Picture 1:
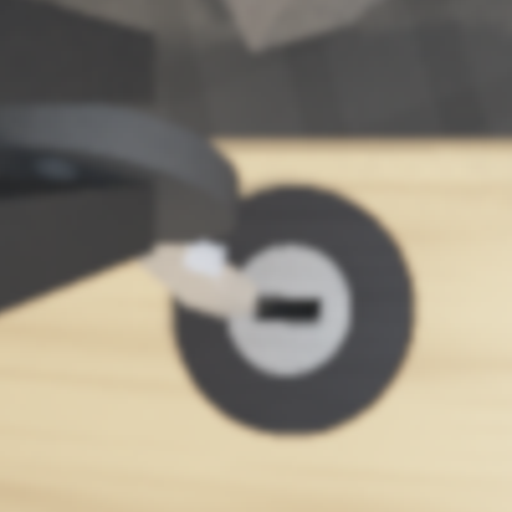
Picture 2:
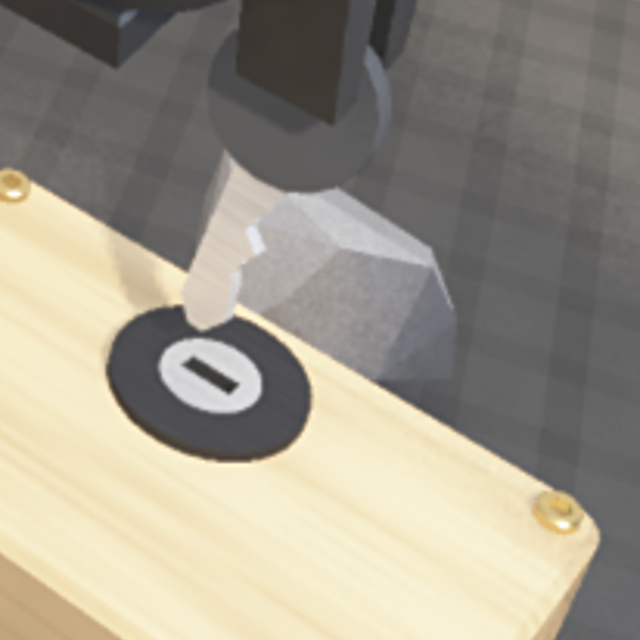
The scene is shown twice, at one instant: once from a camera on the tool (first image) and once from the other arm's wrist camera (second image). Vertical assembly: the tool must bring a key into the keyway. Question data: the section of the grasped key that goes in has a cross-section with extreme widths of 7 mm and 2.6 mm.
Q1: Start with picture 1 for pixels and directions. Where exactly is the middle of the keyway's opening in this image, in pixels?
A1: (287, 309)

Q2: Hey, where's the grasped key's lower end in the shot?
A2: (232, 303)

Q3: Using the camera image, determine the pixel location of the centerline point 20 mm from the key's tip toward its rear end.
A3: (159, 236)

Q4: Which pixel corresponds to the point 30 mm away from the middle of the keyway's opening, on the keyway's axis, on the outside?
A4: (162, 276)

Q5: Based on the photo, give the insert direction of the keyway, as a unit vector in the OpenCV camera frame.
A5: [0.29, 0.25, 0.92]

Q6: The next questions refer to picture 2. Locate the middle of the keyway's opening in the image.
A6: (210, 375)

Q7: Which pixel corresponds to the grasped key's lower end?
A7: (199, 323)

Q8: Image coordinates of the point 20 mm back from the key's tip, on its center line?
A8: (256, 194)

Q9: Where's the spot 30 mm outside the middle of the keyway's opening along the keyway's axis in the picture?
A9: (263, 193)

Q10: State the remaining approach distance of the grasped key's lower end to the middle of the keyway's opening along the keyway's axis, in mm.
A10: 7 mm

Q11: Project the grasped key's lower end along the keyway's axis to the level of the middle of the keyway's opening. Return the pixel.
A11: (188, 362)

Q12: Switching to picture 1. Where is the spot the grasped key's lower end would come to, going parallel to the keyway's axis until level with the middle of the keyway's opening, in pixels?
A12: (258, 309)

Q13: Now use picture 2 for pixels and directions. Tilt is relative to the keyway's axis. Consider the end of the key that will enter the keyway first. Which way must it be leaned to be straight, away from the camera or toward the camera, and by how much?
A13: Away from the camera, 9°

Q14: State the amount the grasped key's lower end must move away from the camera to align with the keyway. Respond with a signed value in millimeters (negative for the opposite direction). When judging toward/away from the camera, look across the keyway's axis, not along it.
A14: -1

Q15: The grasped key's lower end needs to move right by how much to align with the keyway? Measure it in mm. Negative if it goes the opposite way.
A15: 3

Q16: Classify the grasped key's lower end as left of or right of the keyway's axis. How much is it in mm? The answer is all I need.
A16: 3 mm left
